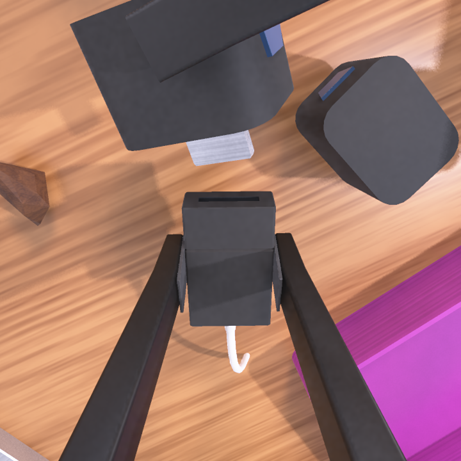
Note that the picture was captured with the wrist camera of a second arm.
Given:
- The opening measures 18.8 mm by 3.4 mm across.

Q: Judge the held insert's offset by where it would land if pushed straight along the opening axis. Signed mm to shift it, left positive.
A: -1 mm
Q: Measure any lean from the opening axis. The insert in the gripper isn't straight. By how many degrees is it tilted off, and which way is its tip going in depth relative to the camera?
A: 2°, tip away from the camera
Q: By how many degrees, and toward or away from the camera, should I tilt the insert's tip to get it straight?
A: 2 degrees, toward the camera.
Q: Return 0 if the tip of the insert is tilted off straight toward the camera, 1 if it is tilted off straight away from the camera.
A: 1
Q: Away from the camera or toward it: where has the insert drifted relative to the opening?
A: Toward it
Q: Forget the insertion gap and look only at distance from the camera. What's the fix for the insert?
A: Move it away from the camera.
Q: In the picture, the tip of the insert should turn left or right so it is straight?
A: left
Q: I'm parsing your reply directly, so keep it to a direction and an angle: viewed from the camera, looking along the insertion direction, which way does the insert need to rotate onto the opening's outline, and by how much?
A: counterclockwise 22°
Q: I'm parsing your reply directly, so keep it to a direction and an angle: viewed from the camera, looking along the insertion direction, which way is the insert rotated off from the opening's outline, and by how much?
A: clockwise 22°
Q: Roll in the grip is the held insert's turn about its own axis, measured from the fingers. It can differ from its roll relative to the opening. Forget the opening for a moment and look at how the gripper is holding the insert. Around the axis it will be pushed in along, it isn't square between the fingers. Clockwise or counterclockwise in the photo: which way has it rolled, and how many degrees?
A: clockwise, 19 degrees
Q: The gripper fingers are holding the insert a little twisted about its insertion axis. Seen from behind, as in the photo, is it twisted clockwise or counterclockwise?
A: Clockwise
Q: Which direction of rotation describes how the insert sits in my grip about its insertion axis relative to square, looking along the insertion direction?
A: Clockwise
